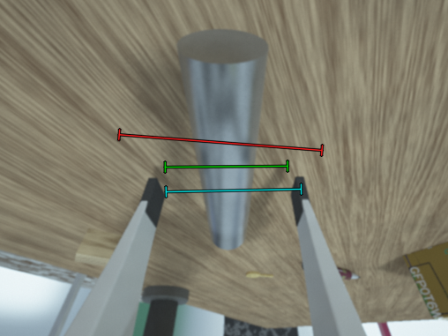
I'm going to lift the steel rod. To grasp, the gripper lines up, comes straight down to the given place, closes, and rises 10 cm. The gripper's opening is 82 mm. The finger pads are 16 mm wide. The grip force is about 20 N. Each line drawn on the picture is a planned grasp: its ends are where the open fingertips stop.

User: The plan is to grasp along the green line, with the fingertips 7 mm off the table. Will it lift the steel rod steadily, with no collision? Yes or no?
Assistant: Yes
